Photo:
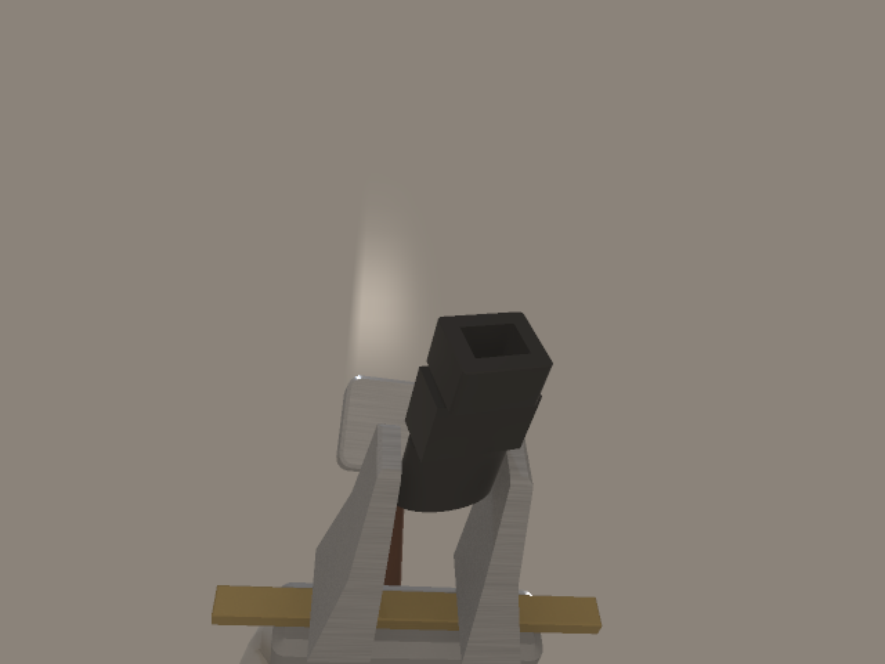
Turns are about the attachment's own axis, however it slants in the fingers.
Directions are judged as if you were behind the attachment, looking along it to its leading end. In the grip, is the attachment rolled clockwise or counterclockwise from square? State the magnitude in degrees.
clockwise, 16°
